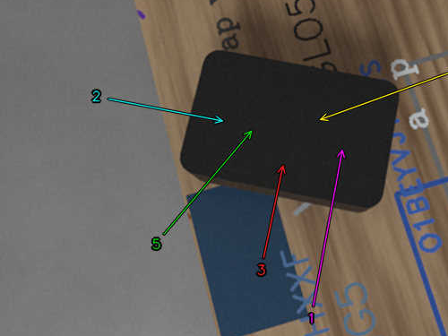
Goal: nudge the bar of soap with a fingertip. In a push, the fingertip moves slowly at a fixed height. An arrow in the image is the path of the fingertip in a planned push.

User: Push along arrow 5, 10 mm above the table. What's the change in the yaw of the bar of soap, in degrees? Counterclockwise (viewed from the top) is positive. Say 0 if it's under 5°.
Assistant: -24
